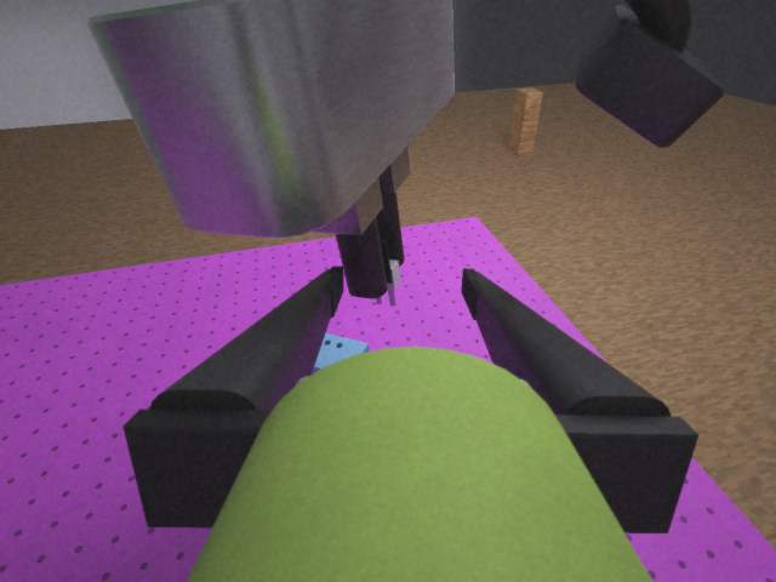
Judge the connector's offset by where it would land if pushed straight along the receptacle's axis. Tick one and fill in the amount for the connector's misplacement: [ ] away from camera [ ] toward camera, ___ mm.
Toward camera, 15 mm
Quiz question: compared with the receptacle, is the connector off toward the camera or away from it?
Toward it
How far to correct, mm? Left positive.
32 mm
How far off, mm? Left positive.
-32 mm
